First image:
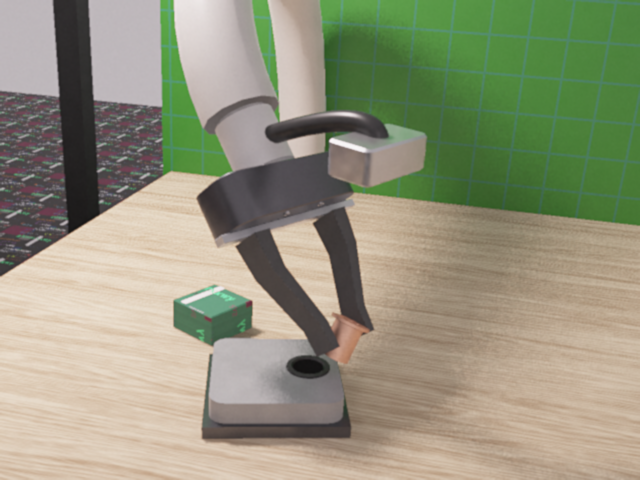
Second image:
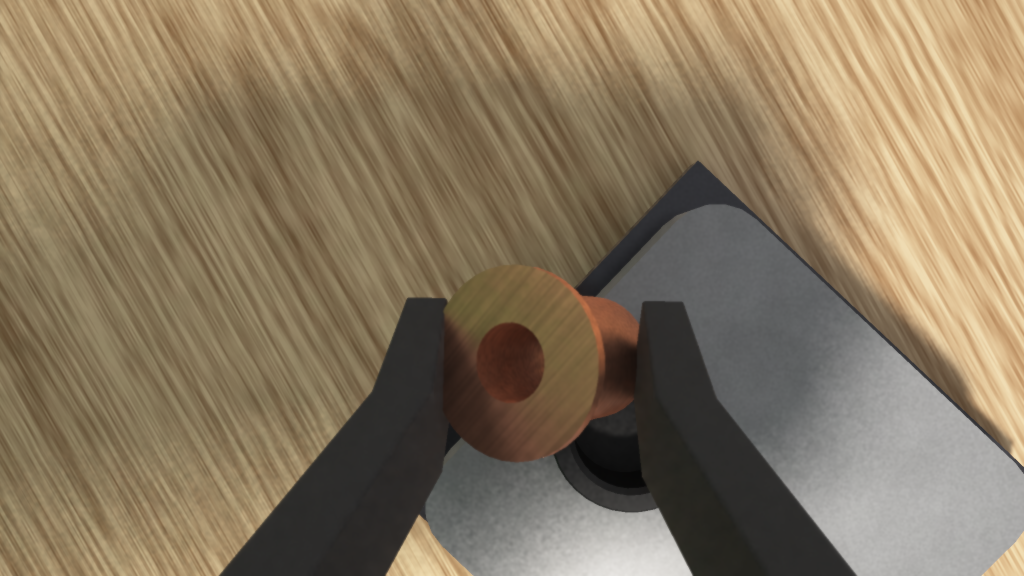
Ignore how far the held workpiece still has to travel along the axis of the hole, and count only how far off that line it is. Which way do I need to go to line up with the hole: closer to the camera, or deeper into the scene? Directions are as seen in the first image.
Deeper into the scene.
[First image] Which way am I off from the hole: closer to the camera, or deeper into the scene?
Closer to the camera.
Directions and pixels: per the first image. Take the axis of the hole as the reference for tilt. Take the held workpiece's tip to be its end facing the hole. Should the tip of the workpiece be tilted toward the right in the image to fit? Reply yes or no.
yes
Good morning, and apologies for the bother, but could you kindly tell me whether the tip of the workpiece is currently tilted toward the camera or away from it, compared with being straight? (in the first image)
Toward
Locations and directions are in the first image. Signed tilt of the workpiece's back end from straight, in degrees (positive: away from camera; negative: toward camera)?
+20.5°
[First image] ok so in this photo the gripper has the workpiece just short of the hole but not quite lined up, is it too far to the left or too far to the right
too far to the right
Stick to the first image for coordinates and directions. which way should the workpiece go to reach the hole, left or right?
left
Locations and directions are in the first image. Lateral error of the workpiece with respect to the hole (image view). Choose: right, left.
Right
